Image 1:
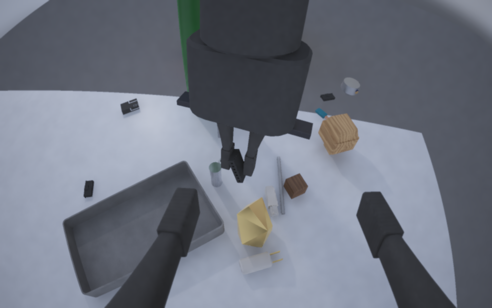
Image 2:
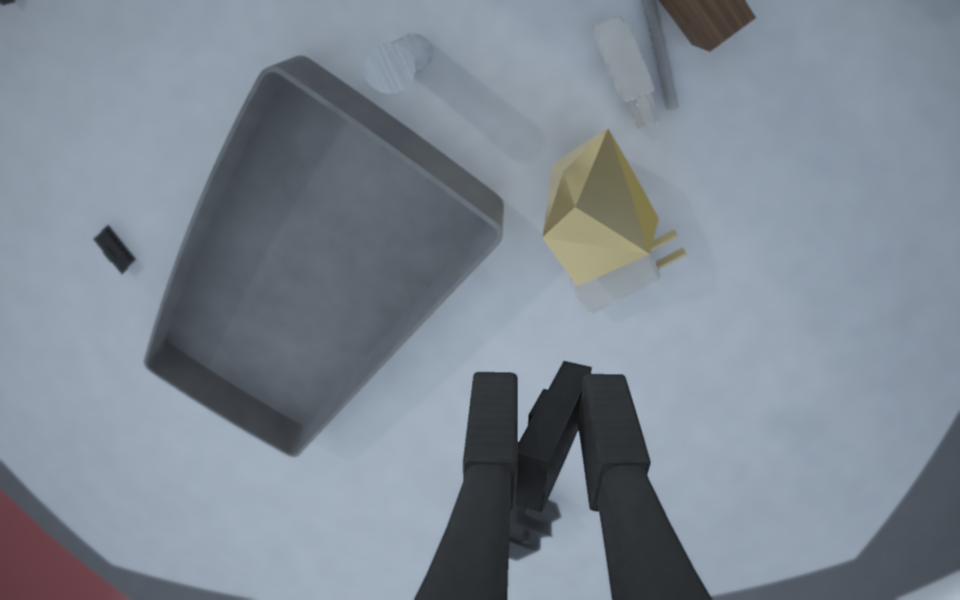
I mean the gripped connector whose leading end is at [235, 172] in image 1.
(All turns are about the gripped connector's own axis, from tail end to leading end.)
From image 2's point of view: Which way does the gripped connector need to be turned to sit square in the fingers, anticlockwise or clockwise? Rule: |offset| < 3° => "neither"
anticlockwise

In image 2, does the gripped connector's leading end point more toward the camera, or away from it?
away
